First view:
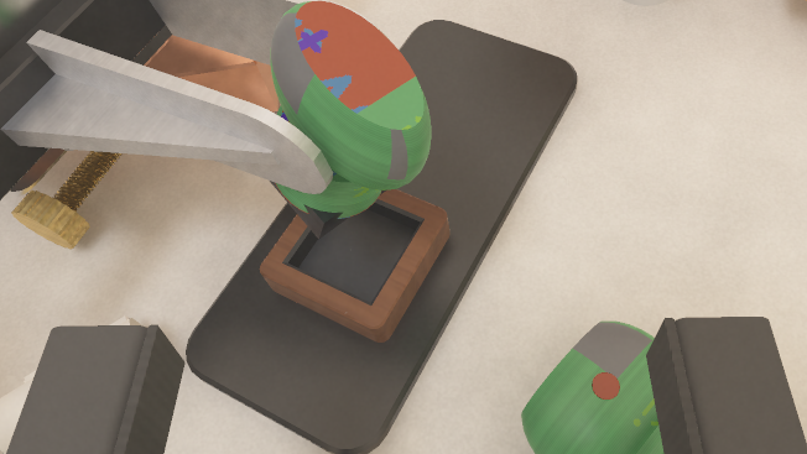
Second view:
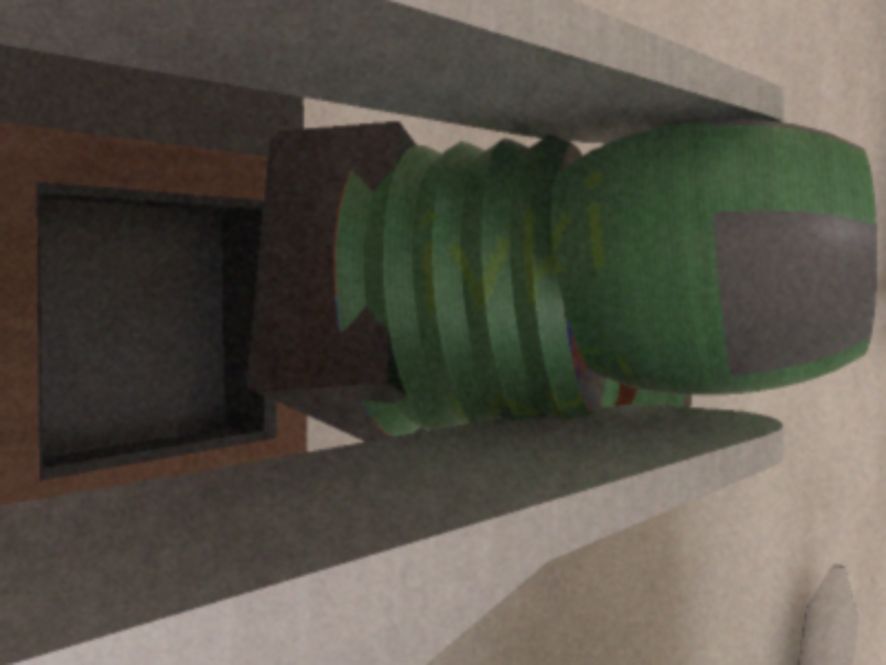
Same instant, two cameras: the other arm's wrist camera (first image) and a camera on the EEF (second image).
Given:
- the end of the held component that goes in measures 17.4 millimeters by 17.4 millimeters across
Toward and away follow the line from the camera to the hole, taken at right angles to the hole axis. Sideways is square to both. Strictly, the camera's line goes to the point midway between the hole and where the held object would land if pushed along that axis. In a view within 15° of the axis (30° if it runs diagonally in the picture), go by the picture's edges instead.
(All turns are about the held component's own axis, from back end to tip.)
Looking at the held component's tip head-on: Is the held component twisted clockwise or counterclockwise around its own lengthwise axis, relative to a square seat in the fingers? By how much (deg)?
Counterclockwise, 19°
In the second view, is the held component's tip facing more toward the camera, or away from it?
Away
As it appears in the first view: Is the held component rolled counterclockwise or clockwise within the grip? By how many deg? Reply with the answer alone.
Clockwise, 19°
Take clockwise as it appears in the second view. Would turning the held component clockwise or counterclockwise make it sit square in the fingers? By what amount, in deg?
Counterclockwise, 19°
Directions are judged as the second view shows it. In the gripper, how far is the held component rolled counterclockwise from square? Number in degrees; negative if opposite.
-19
